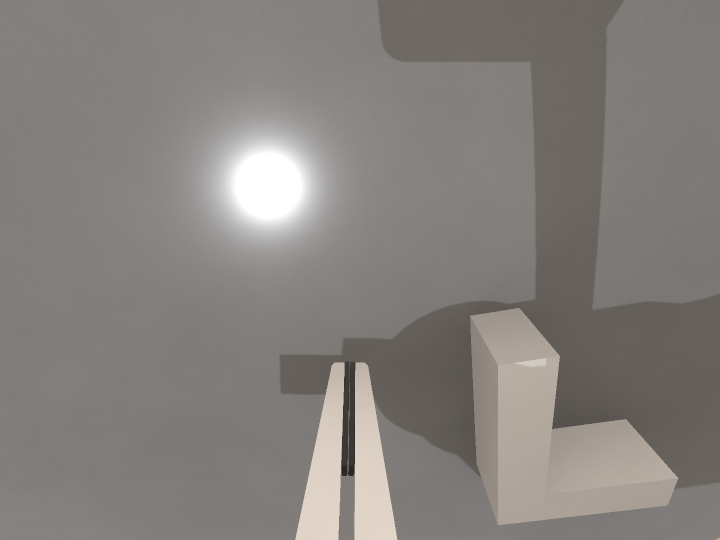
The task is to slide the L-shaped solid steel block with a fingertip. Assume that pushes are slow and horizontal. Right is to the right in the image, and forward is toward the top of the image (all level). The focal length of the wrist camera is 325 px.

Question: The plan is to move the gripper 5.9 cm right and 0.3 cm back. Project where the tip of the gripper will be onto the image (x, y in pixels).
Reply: (524, 372)

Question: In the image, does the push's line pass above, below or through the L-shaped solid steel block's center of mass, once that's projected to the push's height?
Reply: Above it

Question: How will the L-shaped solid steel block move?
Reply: It slides, and turns clockwise by about 20° (seen from above).

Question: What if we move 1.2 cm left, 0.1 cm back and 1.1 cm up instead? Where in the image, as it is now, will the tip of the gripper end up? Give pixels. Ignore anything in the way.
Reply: (308, 398)

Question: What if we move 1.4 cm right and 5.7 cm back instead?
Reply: (385, 476)
